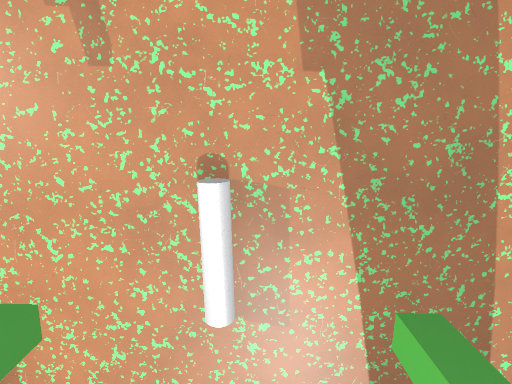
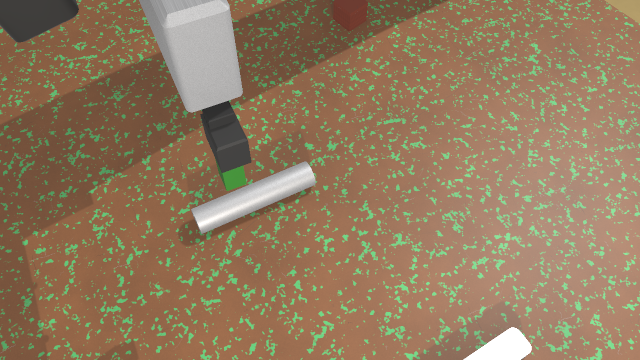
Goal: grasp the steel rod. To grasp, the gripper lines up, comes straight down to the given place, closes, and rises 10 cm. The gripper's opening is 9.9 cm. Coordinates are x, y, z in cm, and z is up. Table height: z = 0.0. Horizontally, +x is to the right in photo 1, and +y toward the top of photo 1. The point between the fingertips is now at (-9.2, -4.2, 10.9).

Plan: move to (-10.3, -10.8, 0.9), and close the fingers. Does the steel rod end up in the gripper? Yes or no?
Yes

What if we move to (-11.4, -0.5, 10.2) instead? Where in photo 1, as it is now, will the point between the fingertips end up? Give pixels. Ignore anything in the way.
(138, 188)

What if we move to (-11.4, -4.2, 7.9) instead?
(167, 275)
